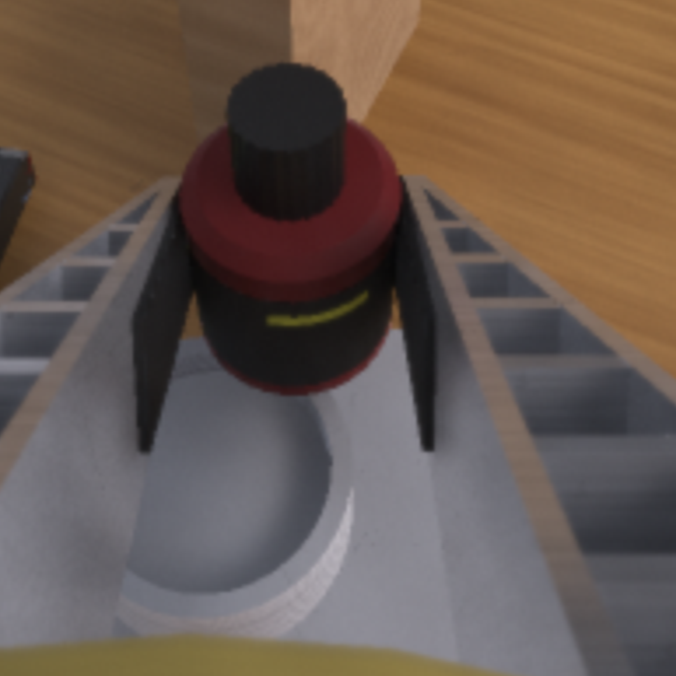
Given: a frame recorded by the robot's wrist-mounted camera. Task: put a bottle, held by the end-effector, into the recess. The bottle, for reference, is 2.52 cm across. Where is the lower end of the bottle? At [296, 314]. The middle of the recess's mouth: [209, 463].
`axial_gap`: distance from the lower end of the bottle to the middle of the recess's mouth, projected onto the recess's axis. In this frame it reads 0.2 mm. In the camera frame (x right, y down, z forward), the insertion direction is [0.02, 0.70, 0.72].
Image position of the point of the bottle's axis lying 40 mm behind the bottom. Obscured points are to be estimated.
[286, 113]

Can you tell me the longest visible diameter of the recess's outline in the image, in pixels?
252 px

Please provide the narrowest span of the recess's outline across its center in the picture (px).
234 px

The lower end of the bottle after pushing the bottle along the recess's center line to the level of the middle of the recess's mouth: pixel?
[296, 314]

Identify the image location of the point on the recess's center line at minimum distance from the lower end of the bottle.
[209, 463]

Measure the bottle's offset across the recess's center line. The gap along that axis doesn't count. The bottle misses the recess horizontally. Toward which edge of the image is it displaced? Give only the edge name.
right

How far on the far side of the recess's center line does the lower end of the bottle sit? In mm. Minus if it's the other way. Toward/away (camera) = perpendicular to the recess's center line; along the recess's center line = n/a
18

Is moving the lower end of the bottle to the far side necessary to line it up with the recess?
No

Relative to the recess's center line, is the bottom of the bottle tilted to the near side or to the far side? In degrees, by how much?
Far side, 0.1 deg

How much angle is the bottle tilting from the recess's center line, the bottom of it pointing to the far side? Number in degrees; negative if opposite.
0.1
